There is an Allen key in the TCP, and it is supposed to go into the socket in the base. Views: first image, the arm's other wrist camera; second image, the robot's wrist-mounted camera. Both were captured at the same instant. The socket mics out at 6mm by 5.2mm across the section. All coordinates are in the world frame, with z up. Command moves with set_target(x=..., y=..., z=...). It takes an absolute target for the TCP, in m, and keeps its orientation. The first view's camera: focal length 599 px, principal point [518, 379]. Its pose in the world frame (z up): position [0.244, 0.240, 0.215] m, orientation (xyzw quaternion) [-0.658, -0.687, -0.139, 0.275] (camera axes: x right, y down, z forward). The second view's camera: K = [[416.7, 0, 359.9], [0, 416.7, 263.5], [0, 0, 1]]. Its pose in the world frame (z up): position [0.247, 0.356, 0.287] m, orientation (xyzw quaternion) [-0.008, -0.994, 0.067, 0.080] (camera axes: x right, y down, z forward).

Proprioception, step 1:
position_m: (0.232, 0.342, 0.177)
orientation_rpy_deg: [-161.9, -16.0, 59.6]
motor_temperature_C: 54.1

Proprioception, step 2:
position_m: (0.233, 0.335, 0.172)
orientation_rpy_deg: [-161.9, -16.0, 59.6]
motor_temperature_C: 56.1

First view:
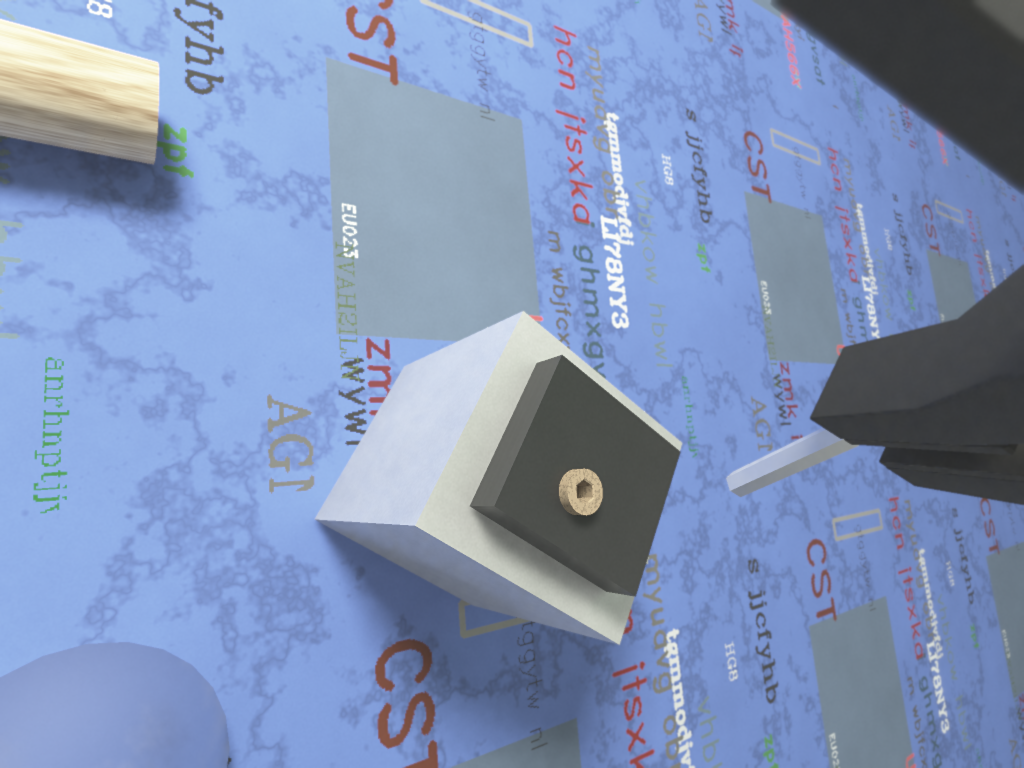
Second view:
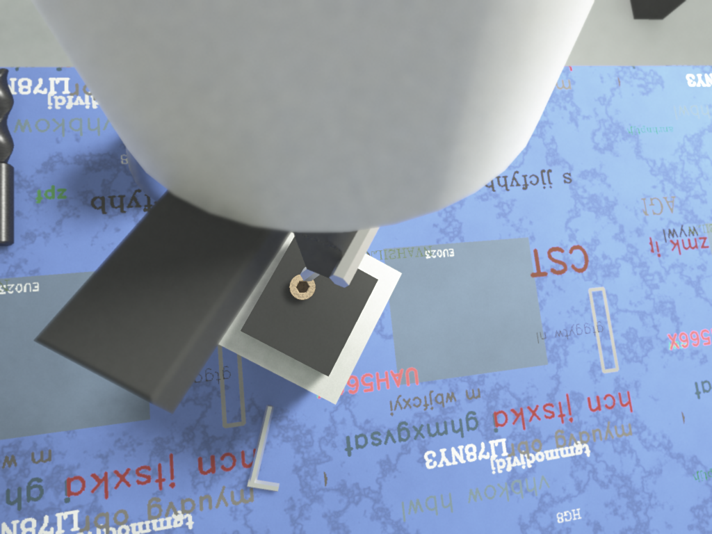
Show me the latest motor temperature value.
56.1 C
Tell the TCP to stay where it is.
set_target(x=0.233, y=0.335, z=0.172)
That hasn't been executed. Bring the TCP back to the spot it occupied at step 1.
set_target(x=0.232, y=0.342, z=0.177)
